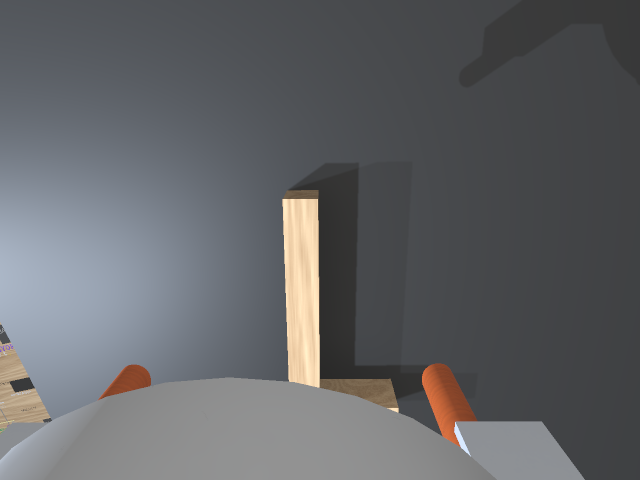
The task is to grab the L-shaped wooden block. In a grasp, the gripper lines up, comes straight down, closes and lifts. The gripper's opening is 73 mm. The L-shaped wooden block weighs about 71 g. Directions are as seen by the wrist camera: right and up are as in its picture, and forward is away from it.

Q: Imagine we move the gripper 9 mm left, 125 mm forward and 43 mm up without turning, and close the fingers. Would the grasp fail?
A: No.
